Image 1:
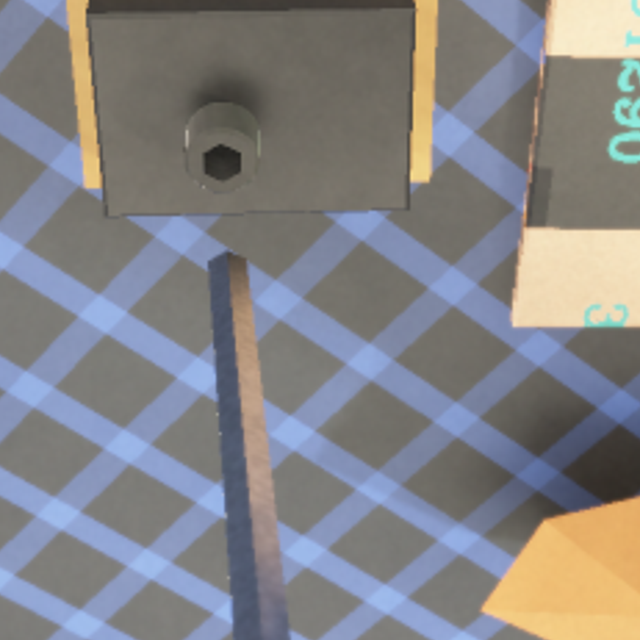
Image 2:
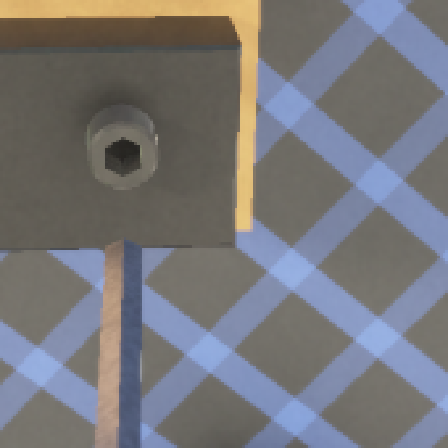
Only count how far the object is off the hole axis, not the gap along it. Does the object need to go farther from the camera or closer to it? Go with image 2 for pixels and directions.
Closer to the camera, by 1.1 mm.

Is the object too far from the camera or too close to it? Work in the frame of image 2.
Too far from the camera, by 1.1 mm.

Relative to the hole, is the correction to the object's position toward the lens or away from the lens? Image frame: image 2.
Toward the lens

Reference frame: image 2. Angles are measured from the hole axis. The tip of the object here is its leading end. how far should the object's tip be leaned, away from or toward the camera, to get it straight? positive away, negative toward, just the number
+3.8°

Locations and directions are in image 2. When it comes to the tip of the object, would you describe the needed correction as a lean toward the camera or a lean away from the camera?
Away

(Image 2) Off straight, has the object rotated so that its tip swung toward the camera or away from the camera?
Toward the camera

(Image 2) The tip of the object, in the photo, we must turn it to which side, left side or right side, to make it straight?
left

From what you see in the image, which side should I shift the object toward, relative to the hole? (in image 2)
The right

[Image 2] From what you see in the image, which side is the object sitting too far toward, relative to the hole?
The left
